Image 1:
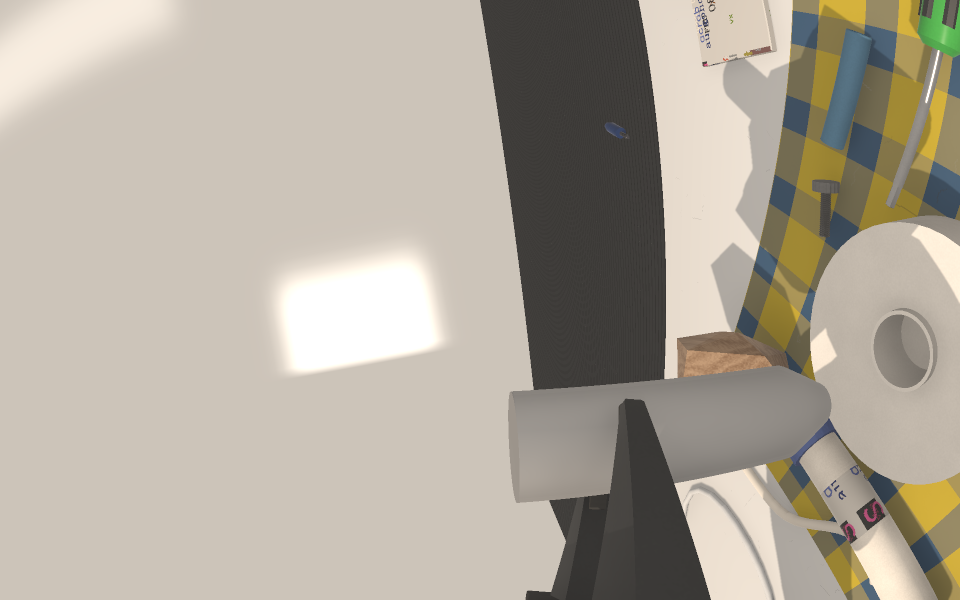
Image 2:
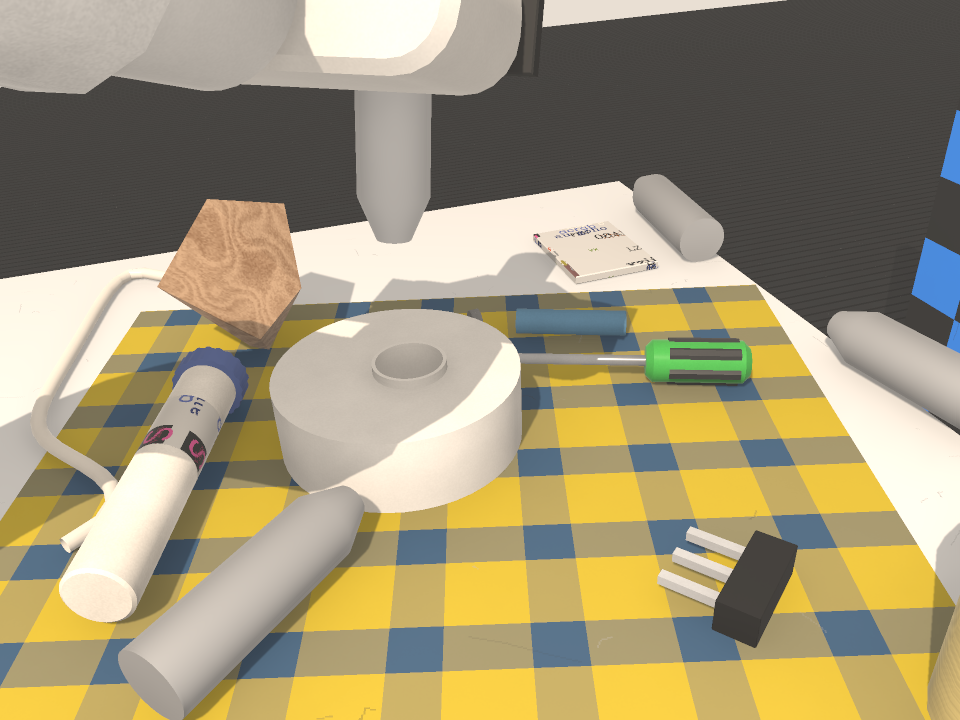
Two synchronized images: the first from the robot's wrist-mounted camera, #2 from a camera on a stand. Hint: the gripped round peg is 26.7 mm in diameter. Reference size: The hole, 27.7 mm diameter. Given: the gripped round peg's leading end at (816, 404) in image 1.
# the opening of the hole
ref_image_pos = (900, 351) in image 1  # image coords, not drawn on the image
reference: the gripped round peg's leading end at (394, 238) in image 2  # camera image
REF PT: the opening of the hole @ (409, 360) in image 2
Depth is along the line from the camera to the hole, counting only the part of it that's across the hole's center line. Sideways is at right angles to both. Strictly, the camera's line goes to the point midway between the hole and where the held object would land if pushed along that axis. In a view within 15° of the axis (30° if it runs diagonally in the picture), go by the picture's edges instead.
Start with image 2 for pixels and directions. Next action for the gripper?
Swing the gripped round peg's tail end 5.3° left and 8.0° to the near side, pivoting on its tip. Move the gripped round peg 1 mm right and 2 mm to the far side. Then push it straight in.
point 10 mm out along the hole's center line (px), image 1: (888, 359)
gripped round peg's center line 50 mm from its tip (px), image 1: (676, 430)
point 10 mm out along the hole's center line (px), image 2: (406, 339)
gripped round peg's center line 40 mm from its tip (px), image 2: (393, 128)
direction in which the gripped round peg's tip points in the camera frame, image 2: [-0.03, 0.92, 0.39]
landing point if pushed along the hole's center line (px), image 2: (406, 363)
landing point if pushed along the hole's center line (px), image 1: (903, 356)
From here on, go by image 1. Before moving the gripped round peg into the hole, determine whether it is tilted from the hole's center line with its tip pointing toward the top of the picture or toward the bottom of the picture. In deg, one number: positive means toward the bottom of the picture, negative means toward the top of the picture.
+9.6
